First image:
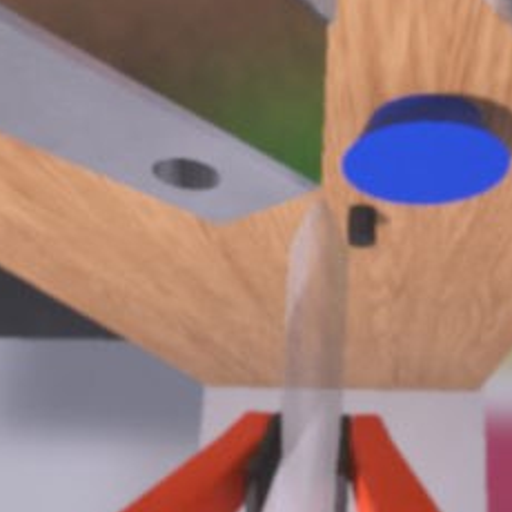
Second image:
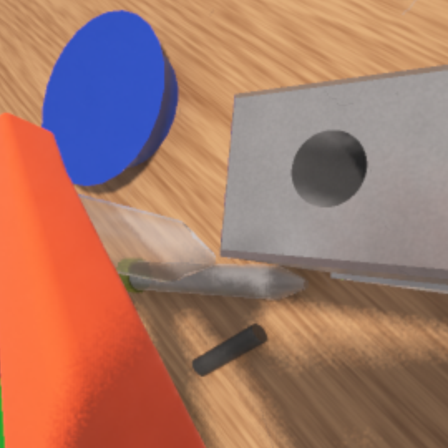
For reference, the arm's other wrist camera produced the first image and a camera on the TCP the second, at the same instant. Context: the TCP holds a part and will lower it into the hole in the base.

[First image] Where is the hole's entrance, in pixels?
[187, 175]
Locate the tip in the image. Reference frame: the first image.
[321, 201]
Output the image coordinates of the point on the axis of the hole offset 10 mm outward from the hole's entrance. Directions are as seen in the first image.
[183, 213]
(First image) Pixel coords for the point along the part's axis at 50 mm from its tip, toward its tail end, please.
[312, 401]
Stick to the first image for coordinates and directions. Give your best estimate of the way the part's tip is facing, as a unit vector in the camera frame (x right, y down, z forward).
[0.04, -0.99, 0.15]
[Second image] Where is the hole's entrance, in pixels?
[327, 168]
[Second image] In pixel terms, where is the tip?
[209, 259]
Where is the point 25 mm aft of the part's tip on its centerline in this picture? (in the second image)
[128, 241]
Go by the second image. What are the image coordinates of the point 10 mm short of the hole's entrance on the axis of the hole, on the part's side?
[299, 160]
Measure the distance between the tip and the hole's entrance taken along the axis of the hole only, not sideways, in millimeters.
2.9 mm
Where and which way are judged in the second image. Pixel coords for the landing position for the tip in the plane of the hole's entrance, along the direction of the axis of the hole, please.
[218, 260]
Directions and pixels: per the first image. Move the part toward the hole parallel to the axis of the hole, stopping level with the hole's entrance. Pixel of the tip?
[322, 190]
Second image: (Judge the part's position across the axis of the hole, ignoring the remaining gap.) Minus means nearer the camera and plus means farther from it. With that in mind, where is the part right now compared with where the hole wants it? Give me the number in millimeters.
+21.8 mm
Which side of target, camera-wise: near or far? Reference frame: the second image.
Far.
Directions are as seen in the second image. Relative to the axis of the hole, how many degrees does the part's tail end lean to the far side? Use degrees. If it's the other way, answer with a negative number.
4
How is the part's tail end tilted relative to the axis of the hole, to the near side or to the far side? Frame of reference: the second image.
Far side
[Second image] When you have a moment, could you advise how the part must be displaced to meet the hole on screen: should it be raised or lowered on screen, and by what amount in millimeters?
Raised, 24.7 mm
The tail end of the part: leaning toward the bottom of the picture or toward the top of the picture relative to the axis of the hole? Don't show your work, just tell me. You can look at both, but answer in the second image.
Up
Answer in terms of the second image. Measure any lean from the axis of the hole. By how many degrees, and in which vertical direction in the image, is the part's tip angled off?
3° down
